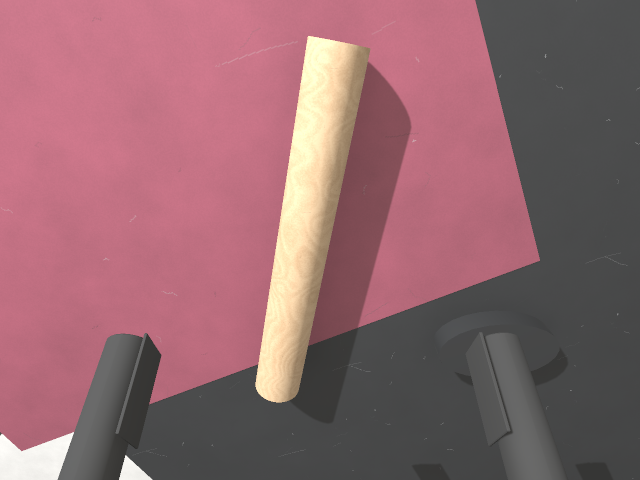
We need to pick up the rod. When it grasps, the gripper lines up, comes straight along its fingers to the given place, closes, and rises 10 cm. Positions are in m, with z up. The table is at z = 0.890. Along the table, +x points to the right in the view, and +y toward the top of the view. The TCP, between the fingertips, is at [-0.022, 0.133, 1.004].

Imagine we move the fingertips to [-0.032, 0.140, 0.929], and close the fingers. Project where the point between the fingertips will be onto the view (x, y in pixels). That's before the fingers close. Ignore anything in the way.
[292, 227]

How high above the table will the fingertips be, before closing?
0.039 m

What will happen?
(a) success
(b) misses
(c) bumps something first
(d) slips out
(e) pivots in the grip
b

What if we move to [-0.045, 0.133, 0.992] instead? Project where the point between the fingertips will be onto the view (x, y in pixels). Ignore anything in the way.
[245, 321]

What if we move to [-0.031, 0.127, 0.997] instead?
[287, 344]
